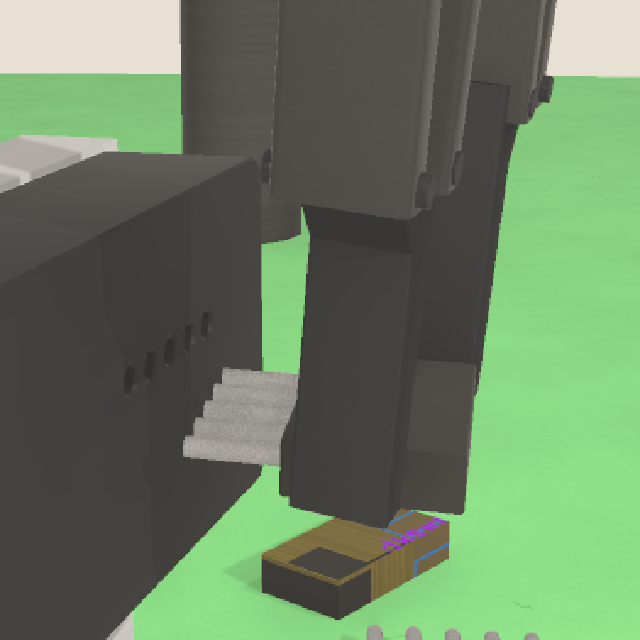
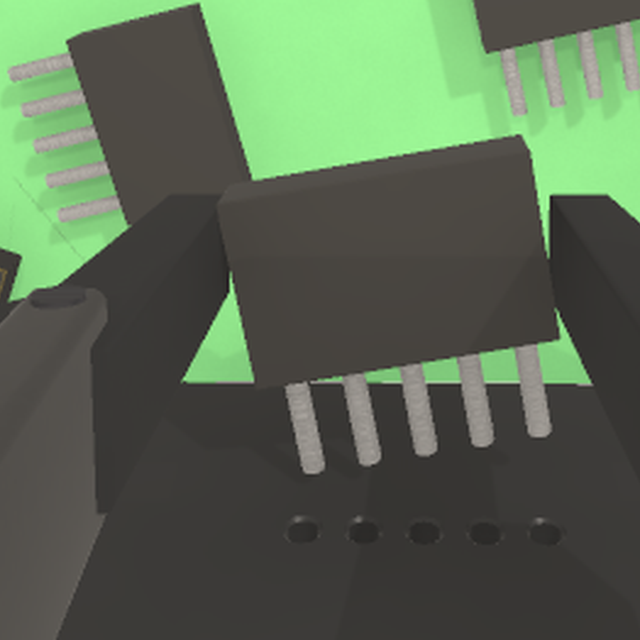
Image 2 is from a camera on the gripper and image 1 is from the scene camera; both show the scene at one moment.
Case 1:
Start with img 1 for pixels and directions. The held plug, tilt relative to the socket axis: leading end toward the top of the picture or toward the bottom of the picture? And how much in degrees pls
1° down
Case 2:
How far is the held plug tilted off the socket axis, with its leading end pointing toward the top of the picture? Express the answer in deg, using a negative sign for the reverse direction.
-1
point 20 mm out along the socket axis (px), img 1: [290, 362]
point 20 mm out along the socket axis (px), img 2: [425, 392]
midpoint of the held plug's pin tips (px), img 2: [426, 449]
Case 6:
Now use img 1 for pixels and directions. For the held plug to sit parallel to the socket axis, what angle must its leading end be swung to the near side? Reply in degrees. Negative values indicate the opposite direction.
-10
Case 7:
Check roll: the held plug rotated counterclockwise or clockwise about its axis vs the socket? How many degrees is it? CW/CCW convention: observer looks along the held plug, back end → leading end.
1° counterclockwise
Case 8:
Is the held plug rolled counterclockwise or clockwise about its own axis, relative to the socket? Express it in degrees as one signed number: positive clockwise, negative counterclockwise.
-1
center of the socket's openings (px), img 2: [424, 530]
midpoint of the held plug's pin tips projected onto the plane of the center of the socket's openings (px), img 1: [171, 406]
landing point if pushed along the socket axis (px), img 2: [426, 486]
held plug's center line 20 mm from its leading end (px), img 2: [401, 316]
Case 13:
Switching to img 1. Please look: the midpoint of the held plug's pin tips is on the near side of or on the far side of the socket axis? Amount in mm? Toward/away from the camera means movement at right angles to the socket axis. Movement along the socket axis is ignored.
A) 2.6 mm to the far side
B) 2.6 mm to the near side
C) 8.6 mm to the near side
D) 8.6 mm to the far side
A
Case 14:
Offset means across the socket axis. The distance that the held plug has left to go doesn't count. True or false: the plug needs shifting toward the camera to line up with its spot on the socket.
True
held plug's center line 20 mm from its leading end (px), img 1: [331, 421]
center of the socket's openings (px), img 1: [170, 351]
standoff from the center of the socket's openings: 5.8 mm
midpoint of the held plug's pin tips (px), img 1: [205, 409]
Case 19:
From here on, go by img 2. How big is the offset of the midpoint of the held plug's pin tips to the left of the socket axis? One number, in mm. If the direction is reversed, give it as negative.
-0.2
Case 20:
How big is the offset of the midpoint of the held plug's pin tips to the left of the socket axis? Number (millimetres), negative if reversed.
-0.2
